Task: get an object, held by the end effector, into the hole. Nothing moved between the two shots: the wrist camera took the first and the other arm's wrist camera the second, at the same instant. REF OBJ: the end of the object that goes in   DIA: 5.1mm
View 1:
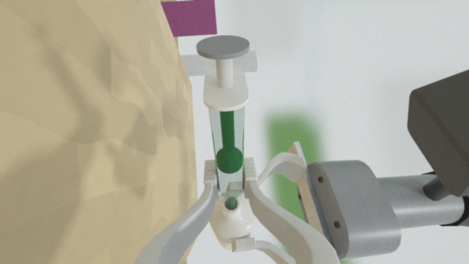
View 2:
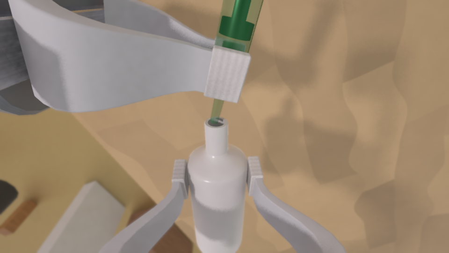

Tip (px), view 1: (232, 204)
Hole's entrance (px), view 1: (231, 203)
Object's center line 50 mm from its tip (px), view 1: (229, 152)
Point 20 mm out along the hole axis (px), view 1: (230, 193)
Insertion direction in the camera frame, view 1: [0.02, 0.57, 0.82]
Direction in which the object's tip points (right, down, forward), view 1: [0.03, 0.75, 0.67]
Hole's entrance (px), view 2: (216, 122)
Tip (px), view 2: (213, 121)
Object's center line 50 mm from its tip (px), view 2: (240, 13)
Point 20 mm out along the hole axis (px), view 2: (215, 85)
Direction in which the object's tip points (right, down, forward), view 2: [-0.22, 0.83, 0.52]
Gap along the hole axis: 0.6 mm
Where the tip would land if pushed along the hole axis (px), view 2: (213, 122)
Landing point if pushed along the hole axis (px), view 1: (232, 205)

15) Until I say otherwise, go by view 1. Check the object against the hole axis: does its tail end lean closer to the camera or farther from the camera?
Farther

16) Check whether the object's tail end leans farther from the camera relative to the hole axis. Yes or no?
Yes
